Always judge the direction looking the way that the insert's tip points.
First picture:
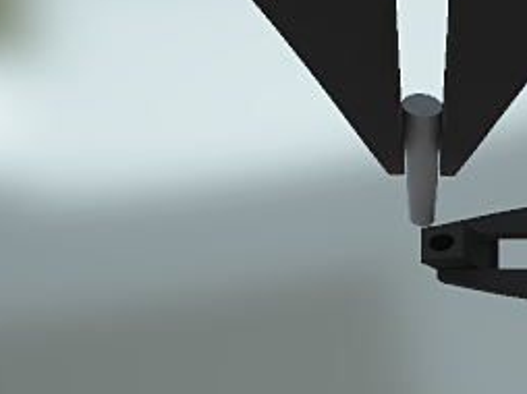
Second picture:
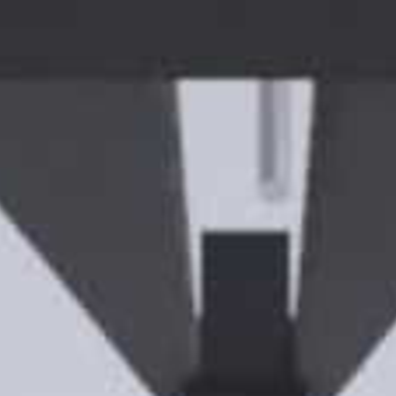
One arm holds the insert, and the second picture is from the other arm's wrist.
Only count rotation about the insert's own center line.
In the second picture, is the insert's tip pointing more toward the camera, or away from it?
toward
